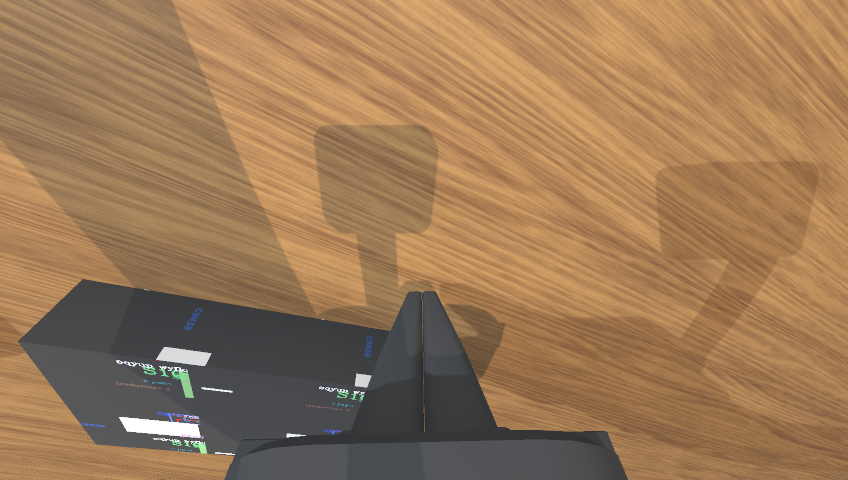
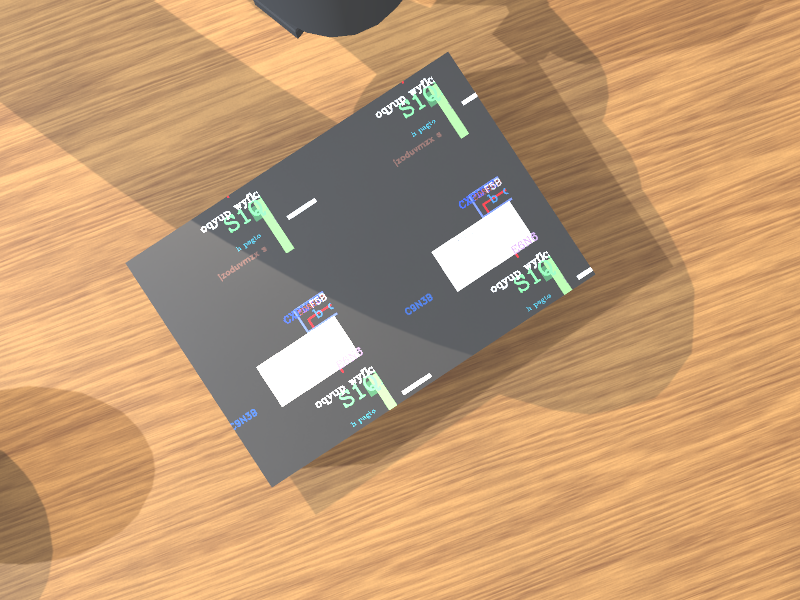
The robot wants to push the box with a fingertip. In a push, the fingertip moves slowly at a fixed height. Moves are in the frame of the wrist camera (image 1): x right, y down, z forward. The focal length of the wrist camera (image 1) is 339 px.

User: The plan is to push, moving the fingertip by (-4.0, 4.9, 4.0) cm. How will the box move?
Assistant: It slides, and turns clockwise by about 20° (seen from above).
